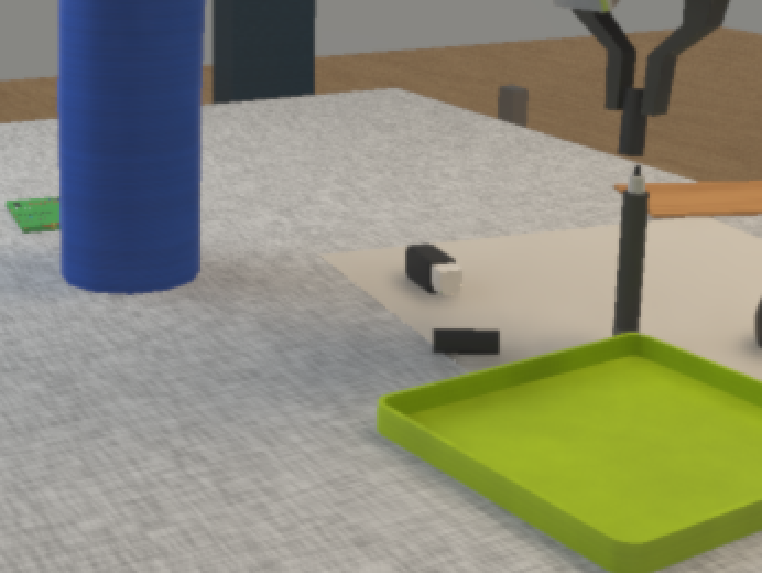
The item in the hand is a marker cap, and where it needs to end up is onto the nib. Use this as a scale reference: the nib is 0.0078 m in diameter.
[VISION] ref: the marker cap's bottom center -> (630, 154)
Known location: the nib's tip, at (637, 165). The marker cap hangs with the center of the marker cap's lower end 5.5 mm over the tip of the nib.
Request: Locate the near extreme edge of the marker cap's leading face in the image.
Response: (630, 156)
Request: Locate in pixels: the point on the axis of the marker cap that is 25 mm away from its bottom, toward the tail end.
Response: (636, 99)
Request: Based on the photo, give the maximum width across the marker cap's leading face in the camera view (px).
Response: 26 px
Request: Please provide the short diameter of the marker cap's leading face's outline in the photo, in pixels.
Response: 3 px
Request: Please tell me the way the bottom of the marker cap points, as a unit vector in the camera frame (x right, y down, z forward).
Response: [-0.07, 0.98, 0.16]
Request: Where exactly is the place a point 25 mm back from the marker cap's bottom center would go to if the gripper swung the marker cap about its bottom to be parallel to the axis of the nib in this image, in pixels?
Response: (634, 100)
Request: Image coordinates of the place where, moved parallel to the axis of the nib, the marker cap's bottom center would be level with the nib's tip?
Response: (629, 166)
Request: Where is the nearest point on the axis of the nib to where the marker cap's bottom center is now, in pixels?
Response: (638, 153)
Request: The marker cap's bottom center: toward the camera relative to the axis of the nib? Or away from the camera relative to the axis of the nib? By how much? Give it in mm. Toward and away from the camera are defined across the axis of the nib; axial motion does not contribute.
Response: Hard to tell from this view: somewhere between 17.0 mm toward and 1.0 mm away. A closer look or another angle would help.
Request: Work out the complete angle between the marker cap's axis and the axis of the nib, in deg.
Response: 6.2°
